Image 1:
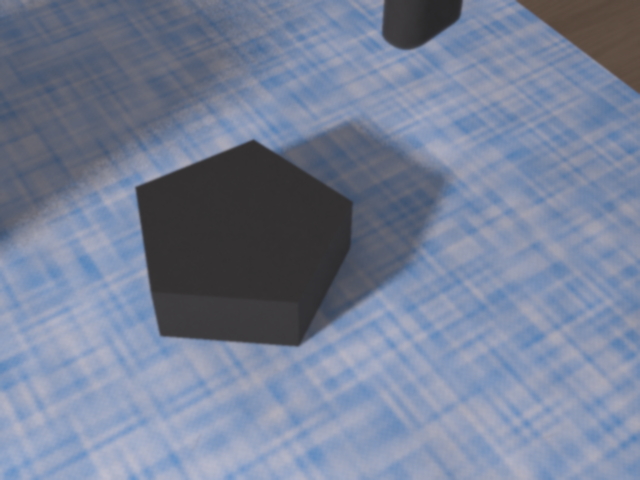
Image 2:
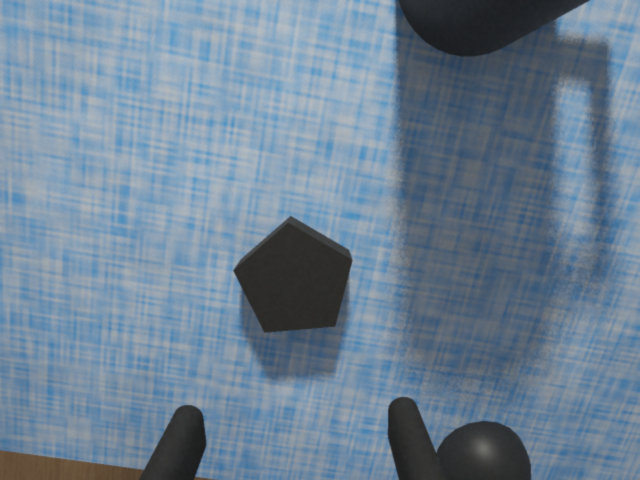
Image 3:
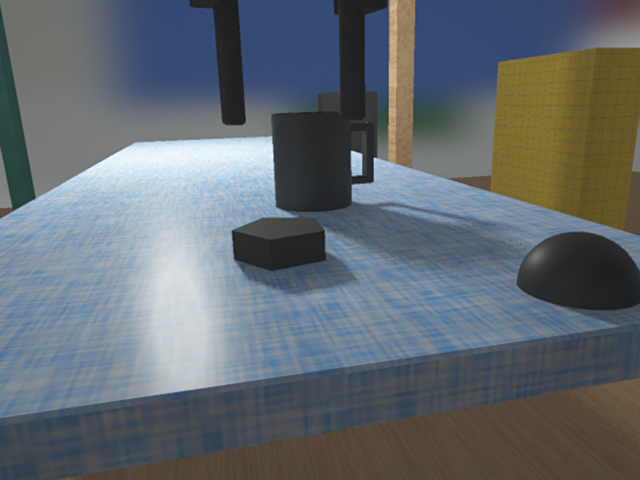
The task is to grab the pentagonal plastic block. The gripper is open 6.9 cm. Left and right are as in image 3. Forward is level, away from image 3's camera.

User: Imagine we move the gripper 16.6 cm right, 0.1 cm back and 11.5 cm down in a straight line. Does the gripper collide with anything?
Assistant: Yes
